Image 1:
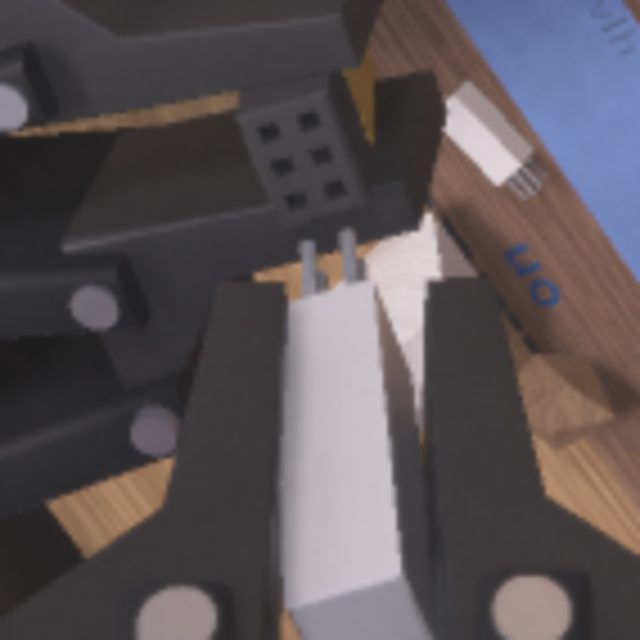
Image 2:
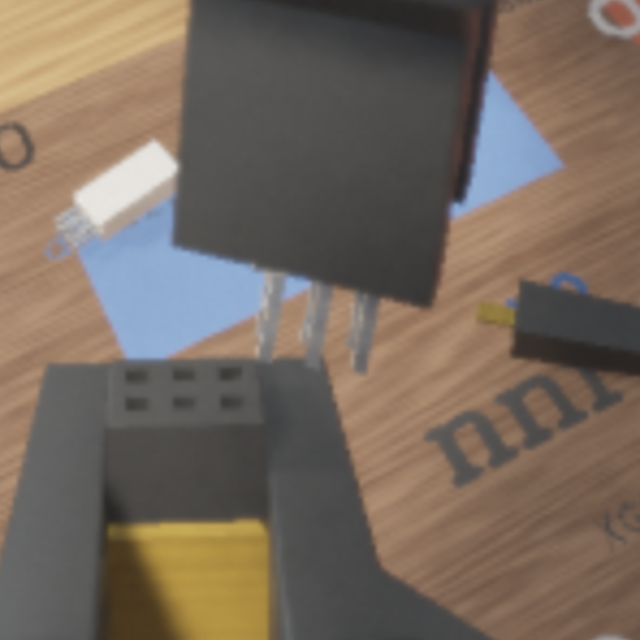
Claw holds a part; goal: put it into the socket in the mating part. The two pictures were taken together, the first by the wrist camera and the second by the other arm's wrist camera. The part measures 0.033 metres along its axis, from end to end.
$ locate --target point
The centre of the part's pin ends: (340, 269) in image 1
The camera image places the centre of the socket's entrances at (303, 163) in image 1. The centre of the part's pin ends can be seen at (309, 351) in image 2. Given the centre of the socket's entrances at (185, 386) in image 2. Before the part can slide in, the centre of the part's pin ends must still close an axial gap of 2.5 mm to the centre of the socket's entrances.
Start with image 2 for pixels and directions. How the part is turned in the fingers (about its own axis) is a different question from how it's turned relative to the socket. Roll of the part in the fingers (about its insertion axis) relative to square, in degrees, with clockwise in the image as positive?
-16.7°
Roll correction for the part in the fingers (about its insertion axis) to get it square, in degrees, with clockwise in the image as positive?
16.7°
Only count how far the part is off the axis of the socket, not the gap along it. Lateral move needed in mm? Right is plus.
-9 mm
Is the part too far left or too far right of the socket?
right
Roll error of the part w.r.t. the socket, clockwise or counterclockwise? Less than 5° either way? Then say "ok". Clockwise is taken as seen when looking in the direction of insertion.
ok
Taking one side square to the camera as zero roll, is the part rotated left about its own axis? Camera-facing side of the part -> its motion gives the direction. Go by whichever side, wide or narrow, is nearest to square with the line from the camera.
no
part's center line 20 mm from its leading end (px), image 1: (355, 470)
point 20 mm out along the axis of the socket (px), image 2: (182, 139)
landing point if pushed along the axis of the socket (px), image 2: (309, 381)
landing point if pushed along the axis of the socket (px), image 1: (341, 250)
